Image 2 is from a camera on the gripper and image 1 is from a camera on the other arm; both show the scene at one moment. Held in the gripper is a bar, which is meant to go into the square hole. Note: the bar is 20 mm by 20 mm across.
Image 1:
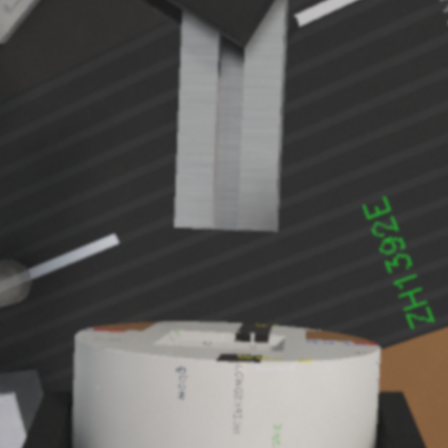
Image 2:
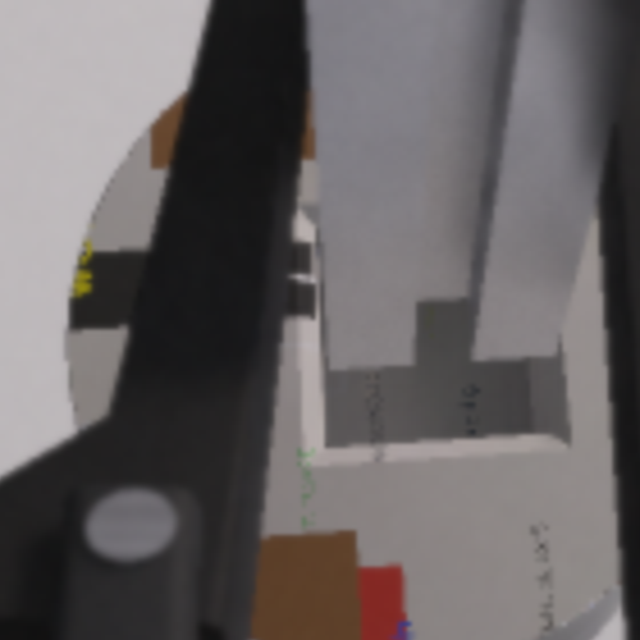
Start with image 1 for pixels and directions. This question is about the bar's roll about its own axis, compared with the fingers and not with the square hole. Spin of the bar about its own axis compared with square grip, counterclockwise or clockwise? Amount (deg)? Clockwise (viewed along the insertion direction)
5° counterclockwise
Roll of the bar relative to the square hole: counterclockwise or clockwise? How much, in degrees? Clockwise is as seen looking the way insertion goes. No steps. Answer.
0°
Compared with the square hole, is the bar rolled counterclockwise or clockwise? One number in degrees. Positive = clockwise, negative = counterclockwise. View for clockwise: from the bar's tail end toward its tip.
0
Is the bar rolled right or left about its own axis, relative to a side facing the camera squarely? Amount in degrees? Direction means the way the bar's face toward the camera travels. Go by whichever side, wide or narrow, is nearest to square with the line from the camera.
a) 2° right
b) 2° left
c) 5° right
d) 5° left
d
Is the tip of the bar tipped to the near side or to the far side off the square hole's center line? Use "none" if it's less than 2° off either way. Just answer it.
none
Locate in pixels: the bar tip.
(228, 229)
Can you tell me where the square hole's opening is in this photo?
(223, 339)
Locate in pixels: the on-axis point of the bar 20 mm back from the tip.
(232, 133)
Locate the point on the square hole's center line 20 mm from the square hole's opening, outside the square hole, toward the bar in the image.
(227, 245)
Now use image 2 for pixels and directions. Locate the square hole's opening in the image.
(430, 323)
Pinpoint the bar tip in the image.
(434, 251)
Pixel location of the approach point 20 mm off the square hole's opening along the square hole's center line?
(434, 263)
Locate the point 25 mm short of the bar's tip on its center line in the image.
(442, 158)
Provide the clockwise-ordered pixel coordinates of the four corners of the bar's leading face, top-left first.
(319, 150), (535, 138), (555, 355), (328, 370)
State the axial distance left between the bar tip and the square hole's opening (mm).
23.4
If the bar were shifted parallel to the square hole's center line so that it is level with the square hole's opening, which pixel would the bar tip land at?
(429, 321)
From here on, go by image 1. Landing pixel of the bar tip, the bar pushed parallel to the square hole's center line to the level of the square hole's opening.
(224, 339)
